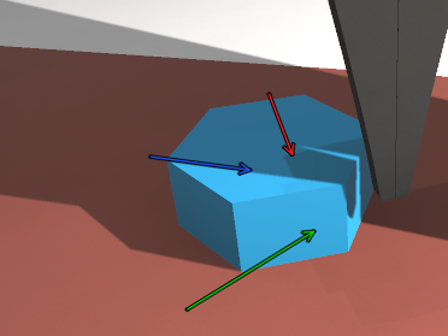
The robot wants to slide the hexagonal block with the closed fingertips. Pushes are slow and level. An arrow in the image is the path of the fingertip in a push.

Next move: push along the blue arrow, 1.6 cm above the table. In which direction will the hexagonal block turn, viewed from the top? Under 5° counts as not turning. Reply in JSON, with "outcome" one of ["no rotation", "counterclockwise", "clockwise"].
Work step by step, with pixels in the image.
The push goes from (150, 156) to (249, 169).
In the image, it goes mostly right.
The center of mass is at (275, 176).
The push's line passes through the center of mass.
Pushing right, through the center of mass, slides it with almost no turn.
Answer: {"outcome": "no rotation"}
